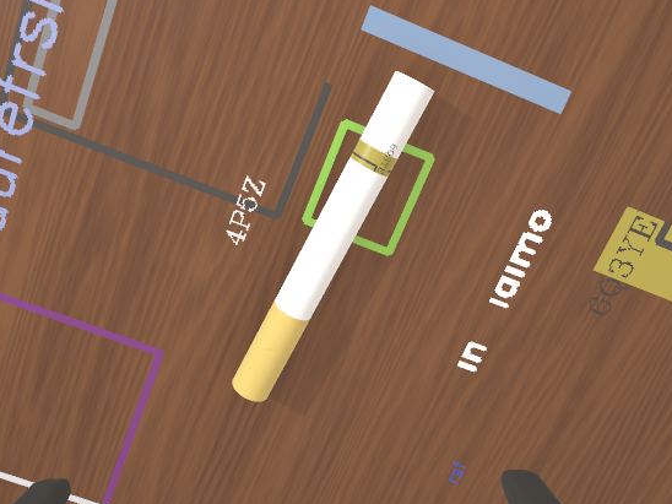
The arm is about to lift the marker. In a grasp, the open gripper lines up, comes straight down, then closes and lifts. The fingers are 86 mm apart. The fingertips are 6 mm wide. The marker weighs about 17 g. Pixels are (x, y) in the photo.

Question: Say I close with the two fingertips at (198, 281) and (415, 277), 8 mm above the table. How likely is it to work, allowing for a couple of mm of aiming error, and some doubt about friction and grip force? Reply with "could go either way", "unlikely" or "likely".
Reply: could go either way
